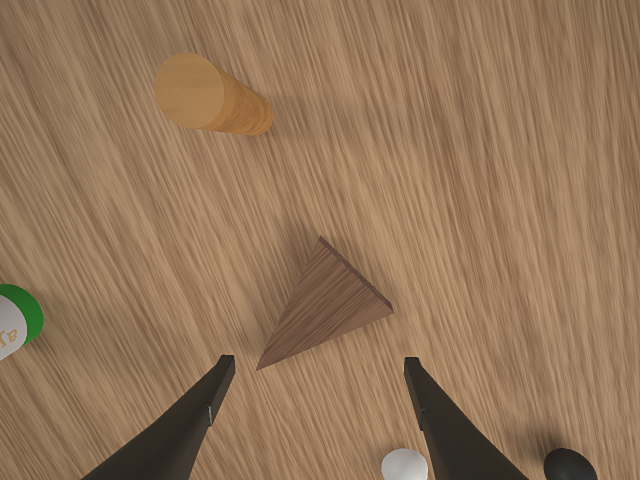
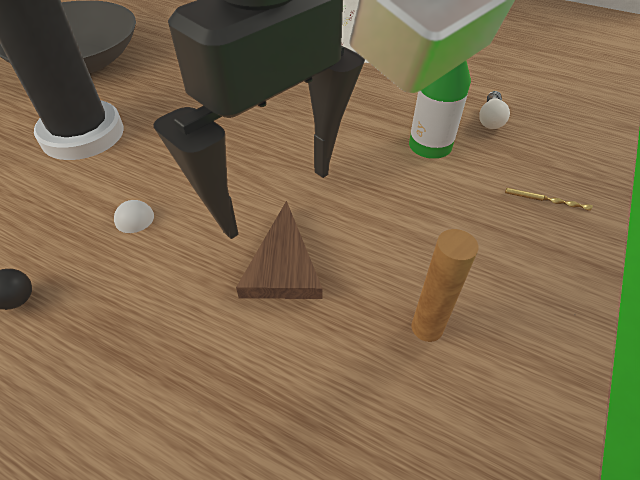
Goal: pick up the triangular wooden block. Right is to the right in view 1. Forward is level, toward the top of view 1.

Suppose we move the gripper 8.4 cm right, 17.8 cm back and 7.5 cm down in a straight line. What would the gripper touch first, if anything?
Nothing
